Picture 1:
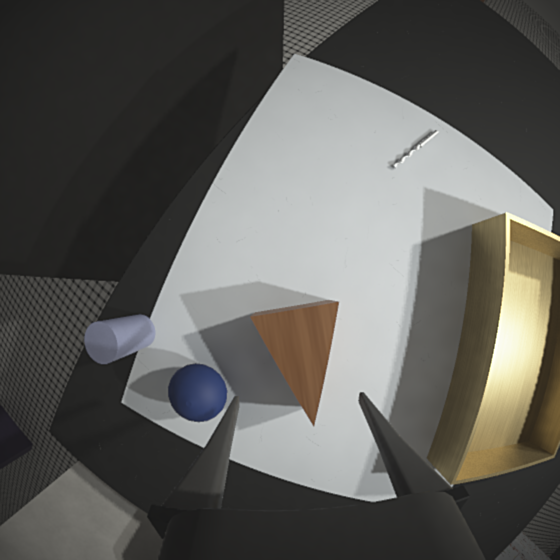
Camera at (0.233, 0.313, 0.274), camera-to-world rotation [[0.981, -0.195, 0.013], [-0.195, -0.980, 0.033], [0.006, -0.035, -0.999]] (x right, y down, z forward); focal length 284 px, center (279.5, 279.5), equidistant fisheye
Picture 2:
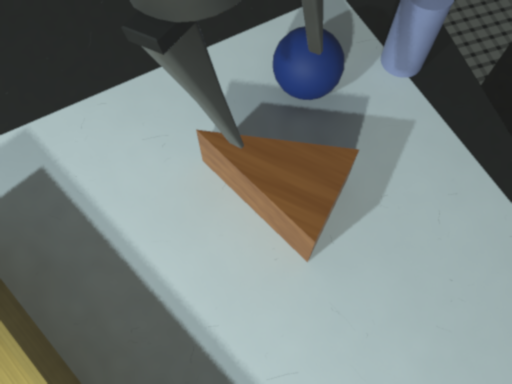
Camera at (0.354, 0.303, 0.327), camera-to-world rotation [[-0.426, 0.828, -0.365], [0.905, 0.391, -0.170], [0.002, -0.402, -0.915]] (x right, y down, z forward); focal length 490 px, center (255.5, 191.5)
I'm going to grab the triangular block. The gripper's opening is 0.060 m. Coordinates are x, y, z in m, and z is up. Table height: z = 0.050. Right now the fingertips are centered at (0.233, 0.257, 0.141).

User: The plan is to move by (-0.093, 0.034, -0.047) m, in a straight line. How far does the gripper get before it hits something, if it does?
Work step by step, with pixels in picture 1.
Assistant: Path of the gripper's tip: (299, 400) to (151, 346)
Height above the table: 0.091 m to 0.044 m
After 0.092 m, a finger hits the plastic cylinder at (116, 353).
Answer: About 0.092 m
